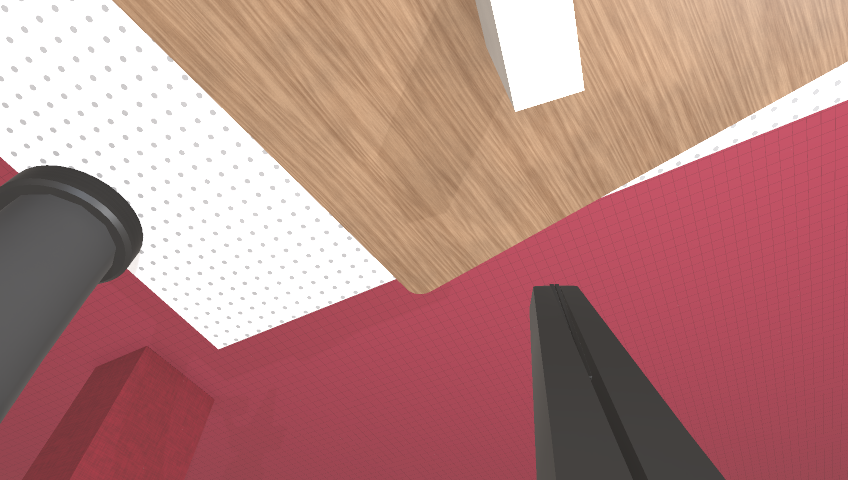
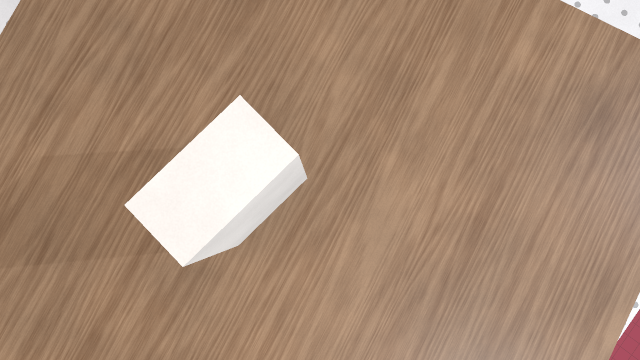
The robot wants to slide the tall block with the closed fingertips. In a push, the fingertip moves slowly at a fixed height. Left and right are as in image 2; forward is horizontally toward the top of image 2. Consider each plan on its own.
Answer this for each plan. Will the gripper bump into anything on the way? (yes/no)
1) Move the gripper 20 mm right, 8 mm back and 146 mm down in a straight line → yes
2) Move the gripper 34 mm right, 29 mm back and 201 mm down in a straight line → yes
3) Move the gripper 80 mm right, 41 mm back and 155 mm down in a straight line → no
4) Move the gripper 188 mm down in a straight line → yes
